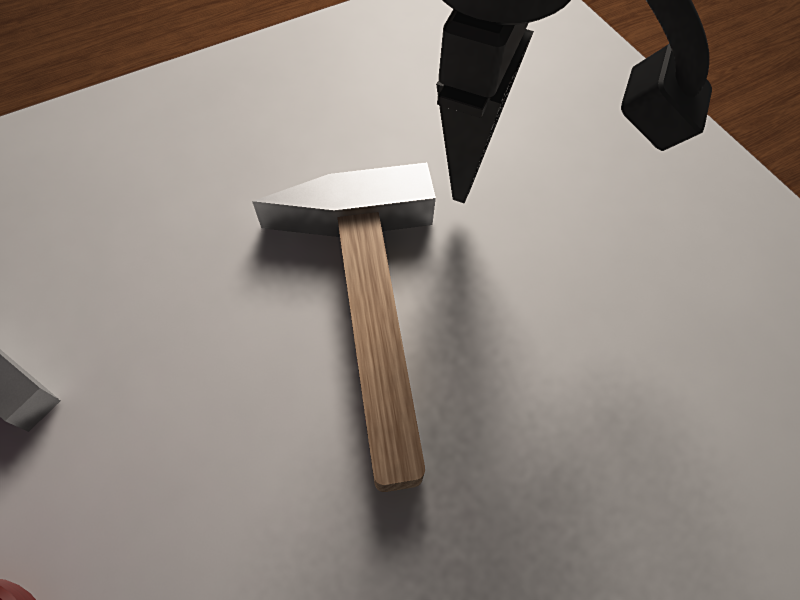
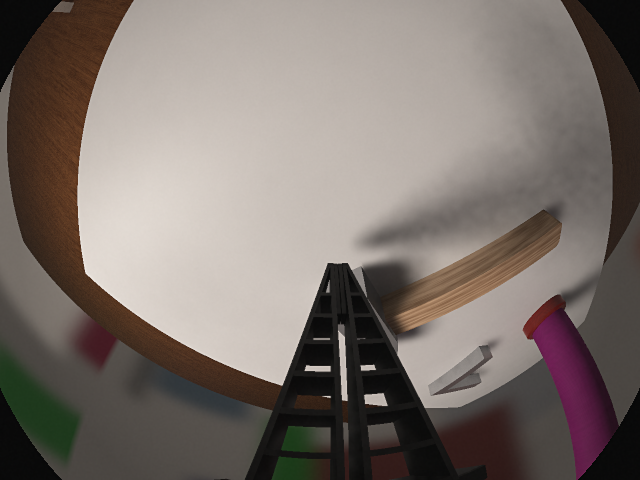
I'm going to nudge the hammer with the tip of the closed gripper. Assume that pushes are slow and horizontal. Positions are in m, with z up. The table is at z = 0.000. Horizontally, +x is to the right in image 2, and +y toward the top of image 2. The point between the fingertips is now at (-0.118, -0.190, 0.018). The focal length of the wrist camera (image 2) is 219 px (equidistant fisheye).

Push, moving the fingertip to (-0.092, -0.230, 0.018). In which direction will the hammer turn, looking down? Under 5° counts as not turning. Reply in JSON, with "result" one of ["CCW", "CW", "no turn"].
{"result": "no turn"}
